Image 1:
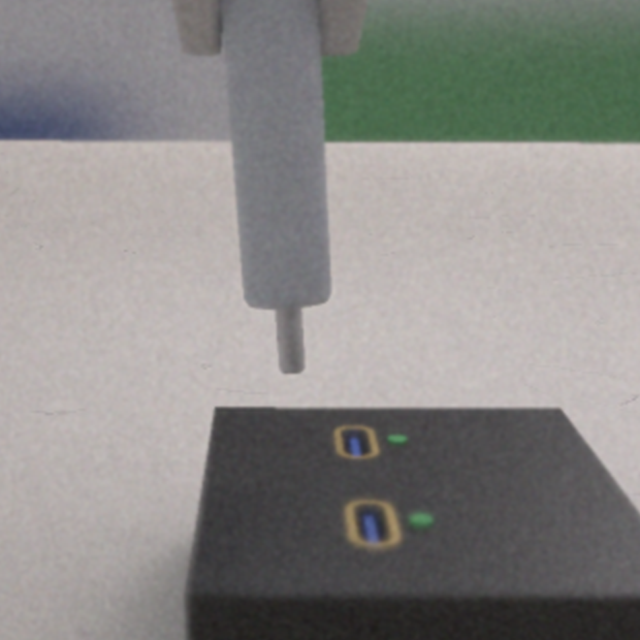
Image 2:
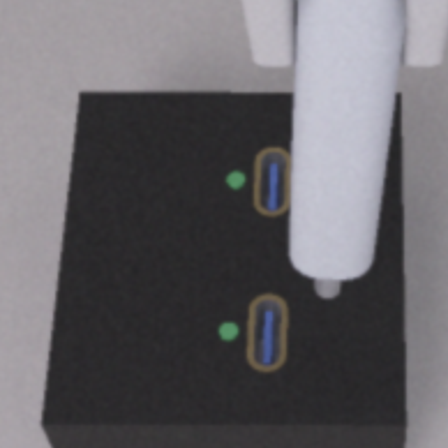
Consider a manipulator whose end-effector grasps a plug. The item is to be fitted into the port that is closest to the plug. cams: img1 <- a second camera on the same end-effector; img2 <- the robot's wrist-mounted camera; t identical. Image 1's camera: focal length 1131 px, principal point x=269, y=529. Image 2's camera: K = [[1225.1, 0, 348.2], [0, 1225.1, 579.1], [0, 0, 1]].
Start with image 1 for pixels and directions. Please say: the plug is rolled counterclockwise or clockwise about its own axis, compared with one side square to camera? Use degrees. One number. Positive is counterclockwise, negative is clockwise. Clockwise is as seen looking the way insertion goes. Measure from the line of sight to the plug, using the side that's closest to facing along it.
0.1

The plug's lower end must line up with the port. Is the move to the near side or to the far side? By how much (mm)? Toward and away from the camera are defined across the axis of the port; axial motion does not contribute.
2 mm to the far side

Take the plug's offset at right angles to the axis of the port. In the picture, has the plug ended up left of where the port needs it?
Yes

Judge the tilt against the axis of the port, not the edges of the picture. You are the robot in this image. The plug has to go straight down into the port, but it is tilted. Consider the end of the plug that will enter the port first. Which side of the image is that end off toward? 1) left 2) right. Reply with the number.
2
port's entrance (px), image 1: x=356, y=441
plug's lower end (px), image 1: x=291, y=362
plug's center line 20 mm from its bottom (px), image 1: x=278, y=151
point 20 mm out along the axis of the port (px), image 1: x=362, y=246
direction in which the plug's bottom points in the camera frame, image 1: [0.07, 0.91, 0.41]
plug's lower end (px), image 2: x=327, y=266
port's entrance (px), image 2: x=267, y=332
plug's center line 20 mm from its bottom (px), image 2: x=339, y=127
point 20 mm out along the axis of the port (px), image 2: x=254, y=212
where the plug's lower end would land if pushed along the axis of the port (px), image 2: x=328, y=317
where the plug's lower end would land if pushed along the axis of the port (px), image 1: x=291, y=448
